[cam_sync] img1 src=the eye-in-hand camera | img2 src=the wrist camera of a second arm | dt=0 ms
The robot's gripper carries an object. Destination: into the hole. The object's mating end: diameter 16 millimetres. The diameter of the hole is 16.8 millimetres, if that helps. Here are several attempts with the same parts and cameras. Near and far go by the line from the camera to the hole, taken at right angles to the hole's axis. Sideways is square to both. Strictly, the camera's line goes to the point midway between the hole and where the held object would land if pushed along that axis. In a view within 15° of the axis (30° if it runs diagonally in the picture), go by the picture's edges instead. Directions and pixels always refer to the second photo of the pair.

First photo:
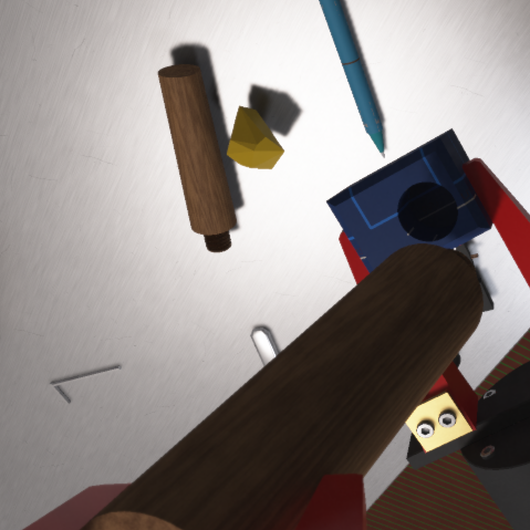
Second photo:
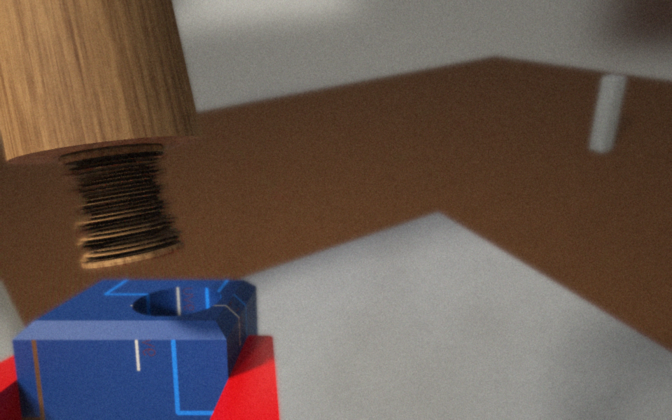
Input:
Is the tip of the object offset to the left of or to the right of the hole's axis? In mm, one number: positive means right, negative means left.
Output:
-6.5
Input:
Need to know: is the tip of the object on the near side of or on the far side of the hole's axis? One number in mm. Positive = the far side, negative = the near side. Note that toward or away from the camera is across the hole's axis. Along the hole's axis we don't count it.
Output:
-14.6
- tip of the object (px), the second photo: (136, 257)

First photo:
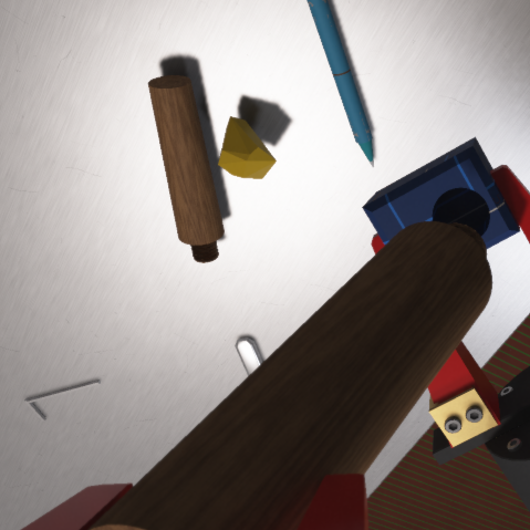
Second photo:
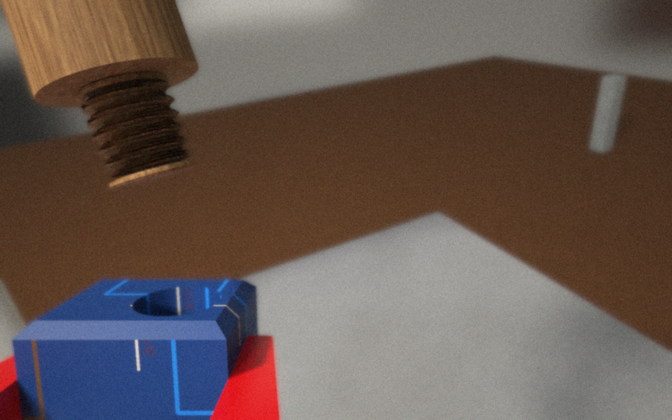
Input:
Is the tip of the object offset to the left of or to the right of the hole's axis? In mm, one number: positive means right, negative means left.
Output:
-2.7
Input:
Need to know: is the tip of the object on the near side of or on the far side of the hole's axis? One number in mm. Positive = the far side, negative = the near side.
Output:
-2.9
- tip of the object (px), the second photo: (155, 177)

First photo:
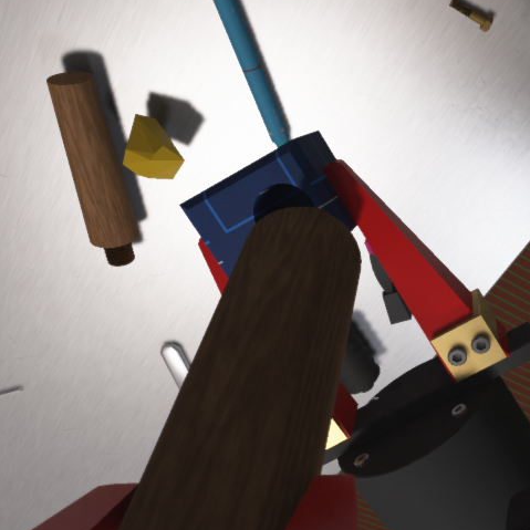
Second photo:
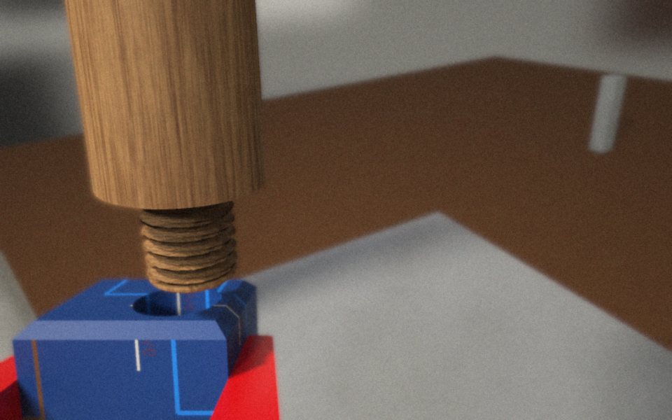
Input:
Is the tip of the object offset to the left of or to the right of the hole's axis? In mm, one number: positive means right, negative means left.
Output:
3.2
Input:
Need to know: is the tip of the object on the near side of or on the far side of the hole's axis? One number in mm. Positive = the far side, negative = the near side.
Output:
-9.0
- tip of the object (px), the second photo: (194, 272)
